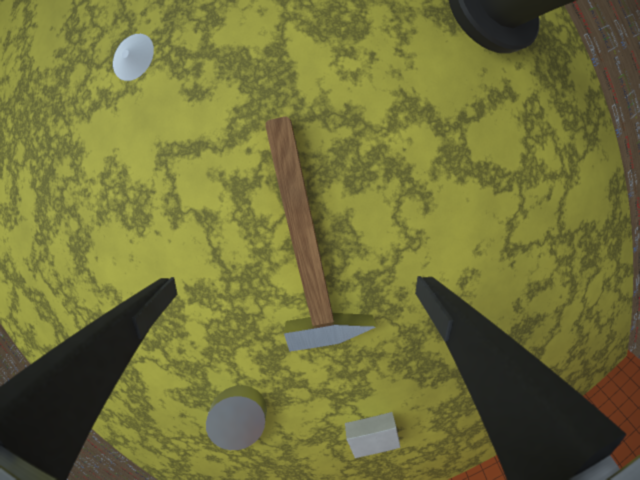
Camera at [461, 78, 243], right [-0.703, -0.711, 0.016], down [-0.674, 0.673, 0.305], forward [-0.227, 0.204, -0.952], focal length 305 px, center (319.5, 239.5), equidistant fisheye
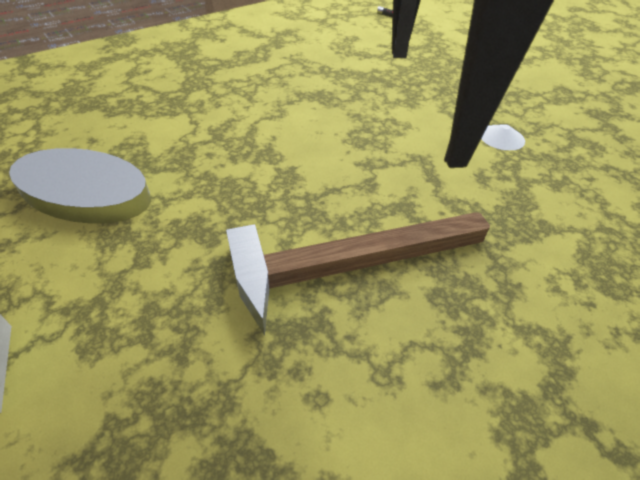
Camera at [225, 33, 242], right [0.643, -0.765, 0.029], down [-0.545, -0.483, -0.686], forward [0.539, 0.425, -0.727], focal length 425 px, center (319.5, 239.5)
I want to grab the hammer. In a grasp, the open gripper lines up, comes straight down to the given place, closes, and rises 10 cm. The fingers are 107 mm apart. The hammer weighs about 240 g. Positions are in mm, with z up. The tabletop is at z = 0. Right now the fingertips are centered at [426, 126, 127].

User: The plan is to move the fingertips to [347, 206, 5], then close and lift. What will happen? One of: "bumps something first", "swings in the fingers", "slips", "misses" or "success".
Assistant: slips

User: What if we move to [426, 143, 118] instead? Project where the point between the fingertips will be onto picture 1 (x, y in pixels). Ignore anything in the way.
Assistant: [269, 301]

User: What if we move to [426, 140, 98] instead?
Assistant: [277, 279]
